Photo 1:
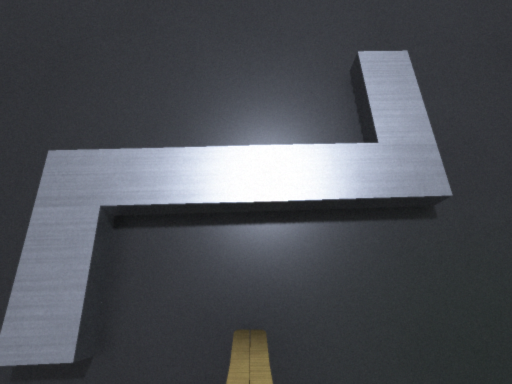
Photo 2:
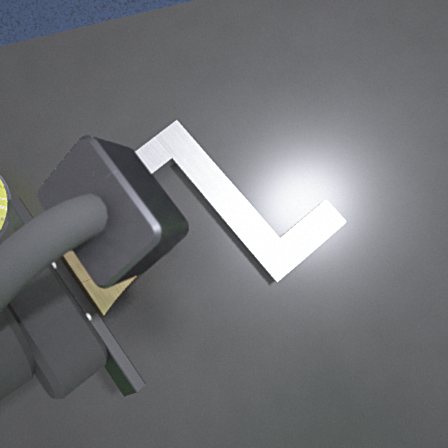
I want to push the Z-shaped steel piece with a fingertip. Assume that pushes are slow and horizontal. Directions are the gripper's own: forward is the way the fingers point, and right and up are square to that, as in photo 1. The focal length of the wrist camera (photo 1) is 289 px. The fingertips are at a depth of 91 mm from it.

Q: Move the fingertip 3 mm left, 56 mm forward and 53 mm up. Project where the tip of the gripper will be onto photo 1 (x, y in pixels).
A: [244, 127]

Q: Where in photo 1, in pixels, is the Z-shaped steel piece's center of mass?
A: [247, 179]

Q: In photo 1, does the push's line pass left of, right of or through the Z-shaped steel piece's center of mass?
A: Through it

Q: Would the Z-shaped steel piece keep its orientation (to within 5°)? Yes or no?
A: Yes
